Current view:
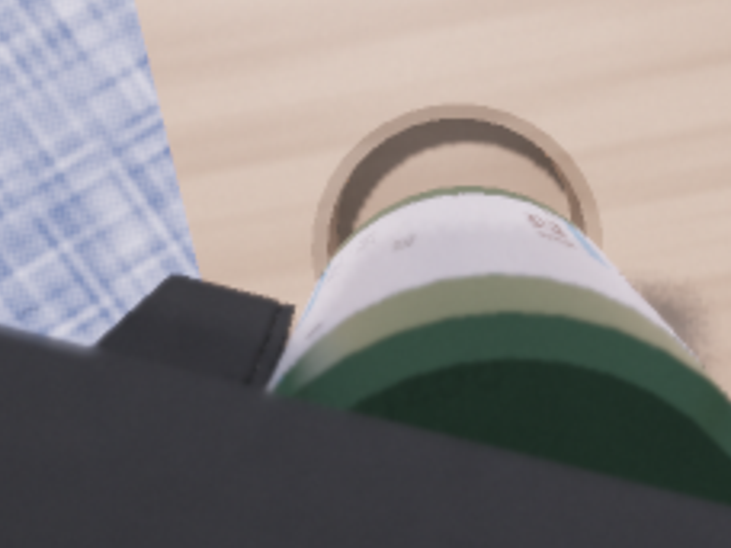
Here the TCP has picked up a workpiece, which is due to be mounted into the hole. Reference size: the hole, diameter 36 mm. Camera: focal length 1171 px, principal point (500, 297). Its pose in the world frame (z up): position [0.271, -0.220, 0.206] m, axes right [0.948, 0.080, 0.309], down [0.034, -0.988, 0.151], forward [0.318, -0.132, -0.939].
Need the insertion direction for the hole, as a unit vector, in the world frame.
[0.24, 0.07, -0.97]
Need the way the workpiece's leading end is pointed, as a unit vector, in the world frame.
[0.24, 0.07, -0.97]
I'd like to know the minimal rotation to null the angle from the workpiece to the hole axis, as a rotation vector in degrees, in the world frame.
[0, 0, 0]
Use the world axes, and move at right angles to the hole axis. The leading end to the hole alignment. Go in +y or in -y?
+y
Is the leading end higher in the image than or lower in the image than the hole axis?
Lower
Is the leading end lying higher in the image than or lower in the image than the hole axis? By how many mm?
Lower, 3.5 mm
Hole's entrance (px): (458, 251)
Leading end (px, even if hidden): (467, 343)
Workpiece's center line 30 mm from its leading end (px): (480, 433)
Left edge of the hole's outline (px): (326, 252)
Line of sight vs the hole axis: 10°
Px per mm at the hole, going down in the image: 7.2
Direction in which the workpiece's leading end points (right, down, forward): [-0.06, -0.20, 0.98]
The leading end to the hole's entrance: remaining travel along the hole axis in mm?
Can't tell exactly from nearly end-on: probably 26 to 44 mm. A look from the side would settle it.
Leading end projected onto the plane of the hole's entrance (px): (457, 276)
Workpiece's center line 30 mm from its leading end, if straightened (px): (480, 433)
